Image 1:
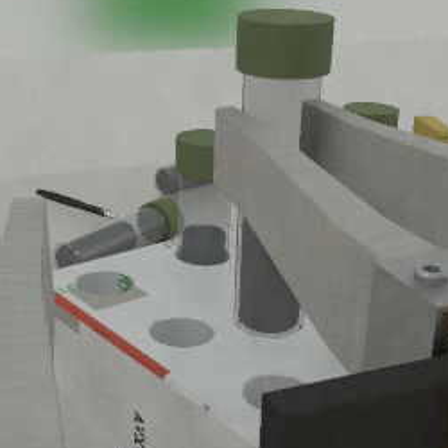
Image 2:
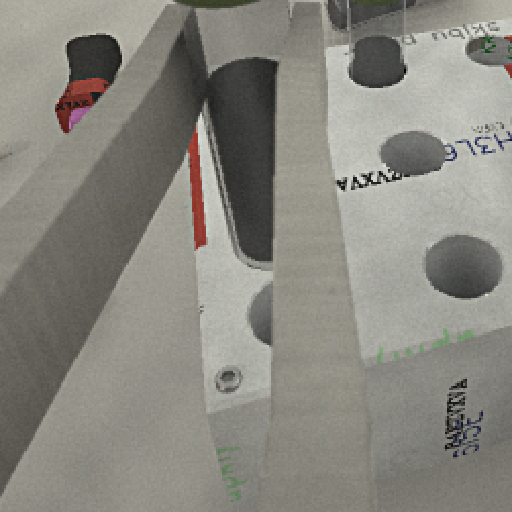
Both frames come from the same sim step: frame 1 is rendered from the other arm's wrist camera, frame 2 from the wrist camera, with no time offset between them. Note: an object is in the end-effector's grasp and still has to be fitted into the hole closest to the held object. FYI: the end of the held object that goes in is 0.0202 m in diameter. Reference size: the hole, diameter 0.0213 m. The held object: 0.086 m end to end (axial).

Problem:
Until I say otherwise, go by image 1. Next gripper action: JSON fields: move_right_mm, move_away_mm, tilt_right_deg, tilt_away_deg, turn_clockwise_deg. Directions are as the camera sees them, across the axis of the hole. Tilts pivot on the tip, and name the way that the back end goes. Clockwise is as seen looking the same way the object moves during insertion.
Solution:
{"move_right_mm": 4.6, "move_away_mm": -2.3, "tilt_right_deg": 1, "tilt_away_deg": 1, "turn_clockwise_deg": 0}
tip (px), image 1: [268, 322]
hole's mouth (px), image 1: [278, 392]
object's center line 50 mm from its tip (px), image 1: [277, 155]
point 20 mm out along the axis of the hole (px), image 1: [283, 331]
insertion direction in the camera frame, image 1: [-0.04, 0.93, 0.36]
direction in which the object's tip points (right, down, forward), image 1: [-0.02, 0.92, 0.38]
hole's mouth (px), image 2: [291, 308]
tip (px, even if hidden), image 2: [275, 238]
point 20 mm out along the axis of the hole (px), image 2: [285, 255]
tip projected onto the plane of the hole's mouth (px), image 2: [282, 293]
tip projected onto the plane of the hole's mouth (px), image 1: [263, 386]
